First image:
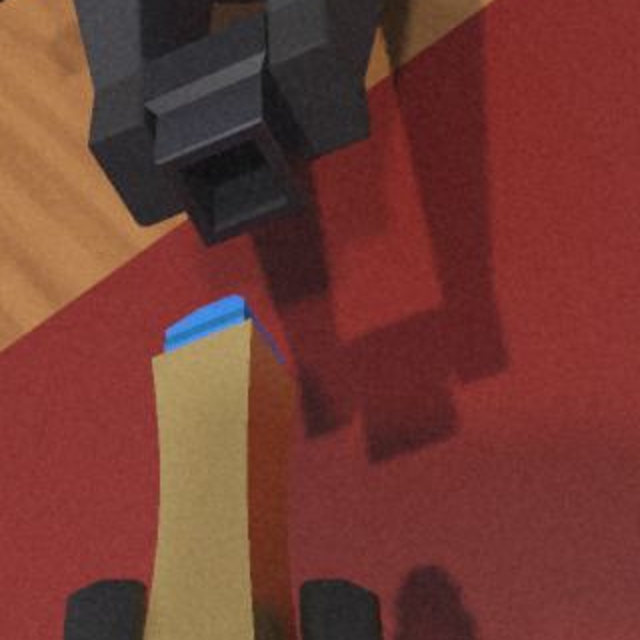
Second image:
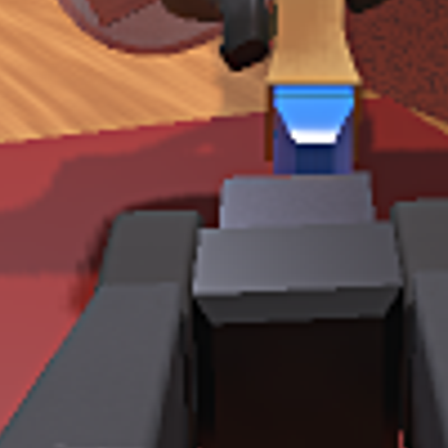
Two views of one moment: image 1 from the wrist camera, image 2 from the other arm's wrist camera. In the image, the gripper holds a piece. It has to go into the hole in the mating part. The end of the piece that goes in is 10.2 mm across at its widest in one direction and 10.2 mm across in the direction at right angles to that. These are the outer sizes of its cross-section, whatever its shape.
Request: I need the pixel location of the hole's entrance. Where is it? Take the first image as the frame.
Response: (233, 186)

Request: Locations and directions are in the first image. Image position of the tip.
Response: (225, 316)

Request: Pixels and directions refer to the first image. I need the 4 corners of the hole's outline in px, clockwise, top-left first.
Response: (177, 170), (253, 138), (288, 202), (214, 232)

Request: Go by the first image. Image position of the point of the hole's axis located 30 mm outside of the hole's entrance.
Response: (234, 335)

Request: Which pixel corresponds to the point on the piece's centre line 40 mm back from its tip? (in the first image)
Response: (223, 568)

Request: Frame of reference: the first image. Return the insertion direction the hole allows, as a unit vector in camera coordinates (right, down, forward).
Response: [0.00, -0.71, 0.71]

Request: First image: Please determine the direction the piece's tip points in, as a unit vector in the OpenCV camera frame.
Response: [0.01, -0.70, 0.71]

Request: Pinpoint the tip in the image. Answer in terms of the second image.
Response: (314, 158)

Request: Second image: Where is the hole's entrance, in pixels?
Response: (297, 237)

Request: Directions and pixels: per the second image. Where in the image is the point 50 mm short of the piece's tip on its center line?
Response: (307, 16)

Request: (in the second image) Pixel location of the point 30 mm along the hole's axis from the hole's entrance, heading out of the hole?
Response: (295, 118)

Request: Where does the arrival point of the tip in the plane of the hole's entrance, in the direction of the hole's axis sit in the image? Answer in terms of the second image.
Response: (318, 255)

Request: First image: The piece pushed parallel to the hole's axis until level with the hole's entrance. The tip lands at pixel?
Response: (225, 205)

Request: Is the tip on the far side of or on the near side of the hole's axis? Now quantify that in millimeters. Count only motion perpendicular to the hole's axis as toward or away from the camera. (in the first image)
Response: far side, 3 mm

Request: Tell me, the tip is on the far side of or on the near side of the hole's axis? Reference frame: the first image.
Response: far side

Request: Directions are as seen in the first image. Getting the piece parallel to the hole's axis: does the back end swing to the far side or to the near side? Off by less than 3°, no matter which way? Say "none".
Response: none

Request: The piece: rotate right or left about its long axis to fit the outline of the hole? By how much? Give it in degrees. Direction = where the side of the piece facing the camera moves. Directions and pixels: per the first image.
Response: right, 2°

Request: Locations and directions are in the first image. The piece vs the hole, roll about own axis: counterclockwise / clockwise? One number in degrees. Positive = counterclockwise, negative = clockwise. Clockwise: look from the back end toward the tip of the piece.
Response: 2

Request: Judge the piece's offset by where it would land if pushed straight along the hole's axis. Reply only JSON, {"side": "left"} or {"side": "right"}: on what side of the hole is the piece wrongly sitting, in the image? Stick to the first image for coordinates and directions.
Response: {"side": "left"}

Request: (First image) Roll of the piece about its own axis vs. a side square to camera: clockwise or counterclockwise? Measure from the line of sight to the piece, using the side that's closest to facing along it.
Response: counterclockwise

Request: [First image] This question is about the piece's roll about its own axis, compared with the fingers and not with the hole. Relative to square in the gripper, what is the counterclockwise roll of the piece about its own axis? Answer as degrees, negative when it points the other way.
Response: 28

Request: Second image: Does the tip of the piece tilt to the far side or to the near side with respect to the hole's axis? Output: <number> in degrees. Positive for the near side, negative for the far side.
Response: -1

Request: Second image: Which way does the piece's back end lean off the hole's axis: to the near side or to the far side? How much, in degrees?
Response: near side, 1°
